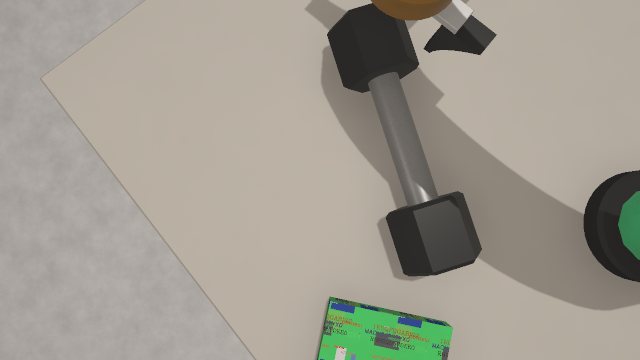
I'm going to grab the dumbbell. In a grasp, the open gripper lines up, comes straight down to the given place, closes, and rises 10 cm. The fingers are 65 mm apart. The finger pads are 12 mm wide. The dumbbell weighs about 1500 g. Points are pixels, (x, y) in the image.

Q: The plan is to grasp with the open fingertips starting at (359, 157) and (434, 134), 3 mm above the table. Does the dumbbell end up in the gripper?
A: Yes
